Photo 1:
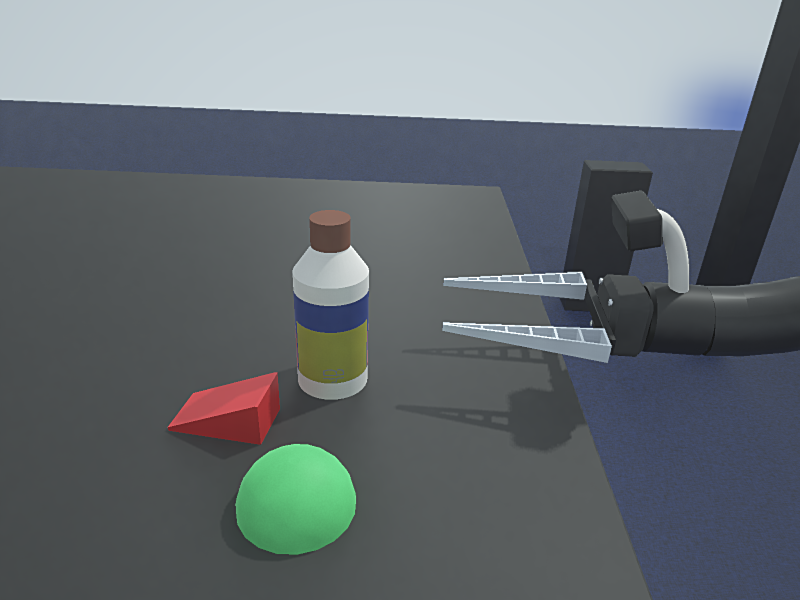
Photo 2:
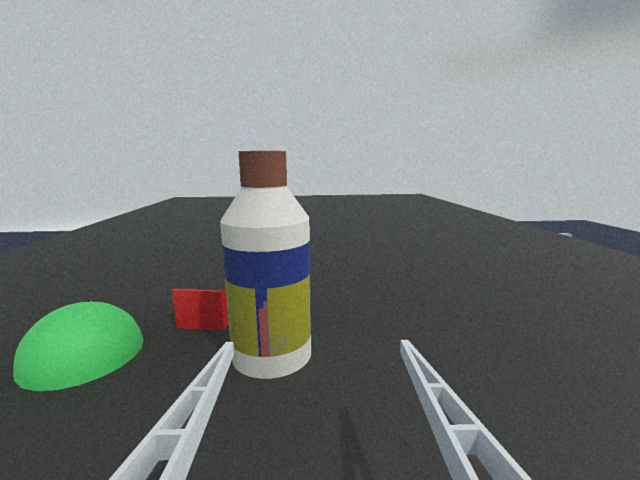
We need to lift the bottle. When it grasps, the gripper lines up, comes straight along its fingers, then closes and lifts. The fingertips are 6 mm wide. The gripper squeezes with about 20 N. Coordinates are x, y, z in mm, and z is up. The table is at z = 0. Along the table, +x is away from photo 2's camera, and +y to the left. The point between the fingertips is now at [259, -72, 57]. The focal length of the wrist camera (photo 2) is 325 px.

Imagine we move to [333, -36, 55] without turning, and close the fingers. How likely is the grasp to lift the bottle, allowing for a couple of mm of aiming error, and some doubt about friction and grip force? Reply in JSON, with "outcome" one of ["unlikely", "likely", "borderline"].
{"outcome": "borderline"}
